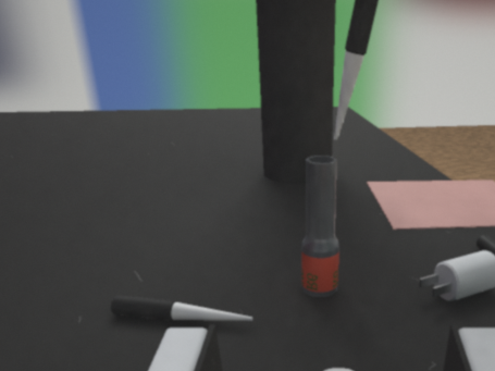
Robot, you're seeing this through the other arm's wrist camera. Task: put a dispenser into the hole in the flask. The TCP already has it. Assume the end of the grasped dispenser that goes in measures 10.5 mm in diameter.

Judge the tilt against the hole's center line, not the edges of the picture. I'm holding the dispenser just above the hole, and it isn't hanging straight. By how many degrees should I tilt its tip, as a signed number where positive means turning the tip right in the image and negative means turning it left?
11°
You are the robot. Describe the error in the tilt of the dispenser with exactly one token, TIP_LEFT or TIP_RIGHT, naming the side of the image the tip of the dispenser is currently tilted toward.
TIP_LEFT
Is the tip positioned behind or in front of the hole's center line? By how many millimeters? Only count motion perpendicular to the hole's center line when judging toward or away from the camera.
Hard to tell from this view: somewhere between 8 mm in front and 2 mm behind. A closer look or another angle would help.
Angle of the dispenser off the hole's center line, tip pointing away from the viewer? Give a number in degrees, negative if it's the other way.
3
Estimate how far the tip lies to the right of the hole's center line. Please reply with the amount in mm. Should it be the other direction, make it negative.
8
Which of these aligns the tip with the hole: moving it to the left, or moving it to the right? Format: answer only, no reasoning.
left
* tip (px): (335, 139)
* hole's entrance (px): (321, 159)
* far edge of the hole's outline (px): (321, 156)
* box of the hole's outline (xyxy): [308, 156, 334, 162]
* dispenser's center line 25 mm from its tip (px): (345, 95)
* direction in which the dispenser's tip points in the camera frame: [-0.21, 0.85, 0.49]
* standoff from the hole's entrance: 13 mm
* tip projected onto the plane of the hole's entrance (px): (335, 161)
